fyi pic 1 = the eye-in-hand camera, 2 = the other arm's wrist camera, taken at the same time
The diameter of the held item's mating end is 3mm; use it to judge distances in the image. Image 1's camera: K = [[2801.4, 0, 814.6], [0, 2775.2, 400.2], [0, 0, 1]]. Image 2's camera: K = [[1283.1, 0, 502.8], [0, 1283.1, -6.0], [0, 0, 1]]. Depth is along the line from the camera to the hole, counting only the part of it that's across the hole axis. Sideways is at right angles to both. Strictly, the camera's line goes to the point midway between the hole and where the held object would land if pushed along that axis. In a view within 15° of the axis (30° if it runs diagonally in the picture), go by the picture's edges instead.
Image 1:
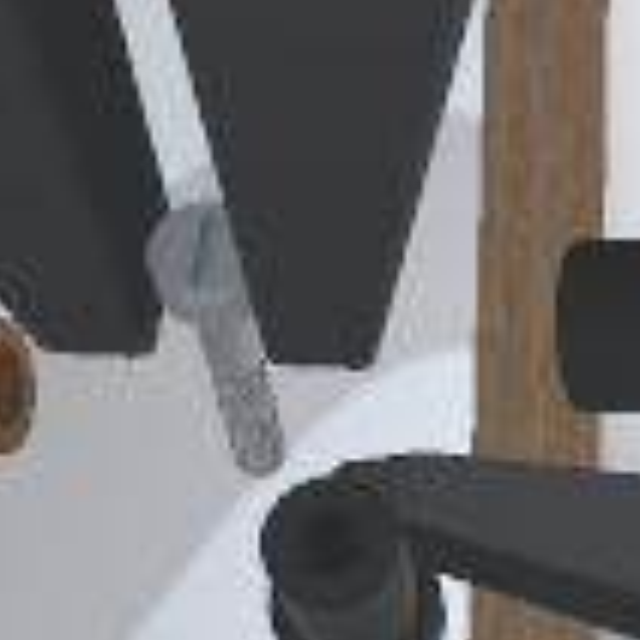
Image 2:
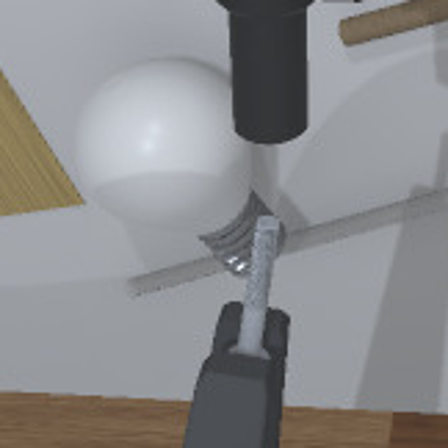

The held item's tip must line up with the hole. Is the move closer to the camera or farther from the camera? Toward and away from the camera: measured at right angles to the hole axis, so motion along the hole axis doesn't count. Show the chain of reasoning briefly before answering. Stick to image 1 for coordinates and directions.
Image 1: tip at (261, 455), hole at (329, 541)
Image 2: tip at (268, 221), hole at (271, 127)
Let g be the gap along the axis, d the offset away from image 1's camera, and s the offset to the right in image 1
s ≈ -1.6 mm
In image 1 it looks 6.0 mm out along the axis: 0.25 g + 0.97 d + 0.02 s = 6.0
In image 2 it looks 11.6 mm out along the axis: 0.86 g - 0.32 d + 0.39 s = 11.6
Solving: g = 15.1 mm, d = 2.3 mm
Answer: Closer
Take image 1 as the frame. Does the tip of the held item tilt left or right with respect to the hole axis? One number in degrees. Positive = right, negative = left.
-4
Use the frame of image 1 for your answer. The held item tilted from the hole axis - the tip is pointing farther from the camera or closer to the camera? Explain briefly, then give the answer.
If it were straight, the held item would be seen about 17° from end-on
It's seen about 25° from end-on
Its tail end leans 25 - 17 = 8° farther from the camera, so its tip points closer to the camera
Answer: Closer
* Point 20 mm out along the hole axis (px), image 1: (294, 455)
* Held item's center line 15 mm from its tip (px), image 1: (229, 337)
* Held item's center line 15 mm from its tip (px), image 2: (253, 317)
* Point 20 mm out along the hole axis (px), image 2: (275, 267)
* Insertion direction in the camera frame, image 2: [0.05, -0.91, -0.42]
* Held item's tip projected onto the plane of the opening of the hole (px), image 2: (264, 115)
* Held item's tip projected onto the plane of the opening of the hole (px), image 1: (290, 519)
